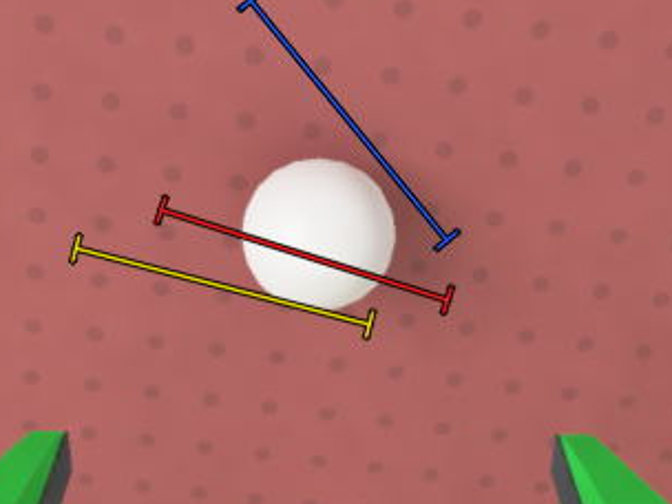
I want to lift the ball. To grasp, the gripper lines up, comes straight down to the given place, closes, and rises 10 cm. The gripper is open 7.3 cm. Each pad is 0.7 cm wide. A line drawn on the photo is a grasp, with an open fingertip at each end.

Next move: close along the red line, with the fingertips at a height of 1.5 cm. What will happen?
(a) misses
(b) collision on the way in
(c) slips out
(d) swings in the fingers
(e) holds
e
